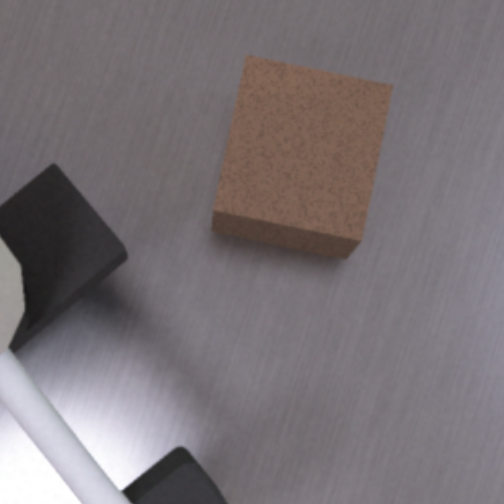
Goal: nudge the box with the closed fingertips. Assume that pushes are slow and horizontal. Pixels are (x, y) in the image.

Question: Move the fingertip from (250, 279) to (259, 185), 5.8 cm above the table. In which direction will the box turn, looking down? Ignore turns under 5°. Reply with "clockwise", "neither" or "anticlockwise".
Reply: clockwise

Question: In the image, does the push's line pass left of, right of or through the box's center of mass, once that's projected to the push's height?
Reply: Left of it

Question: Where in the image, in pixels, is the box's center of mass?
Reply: (298, 161)

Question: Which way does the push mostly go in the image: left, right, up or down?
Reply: up
